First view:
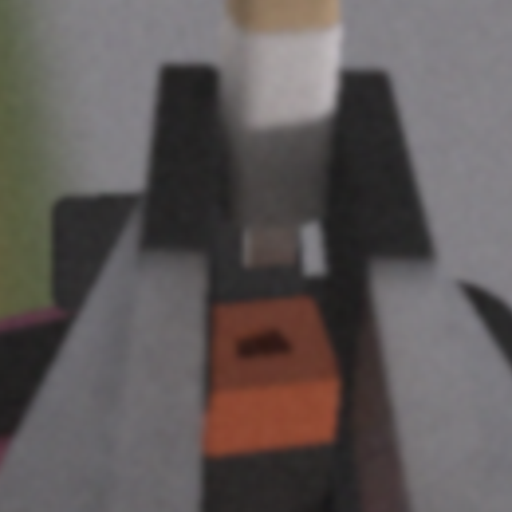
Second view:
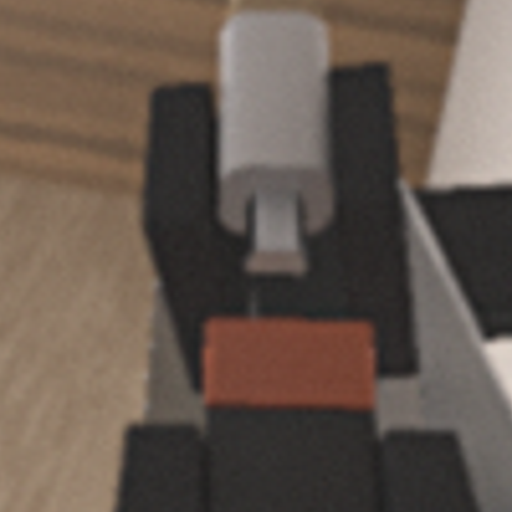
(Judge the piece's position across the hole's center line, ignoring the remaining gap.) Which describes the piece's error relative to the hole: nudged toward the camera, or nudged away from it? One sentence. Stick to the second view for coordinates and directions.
It's nudged toward the camera.

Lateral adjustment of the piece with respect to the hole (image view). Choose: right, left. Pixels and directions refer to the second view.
Right
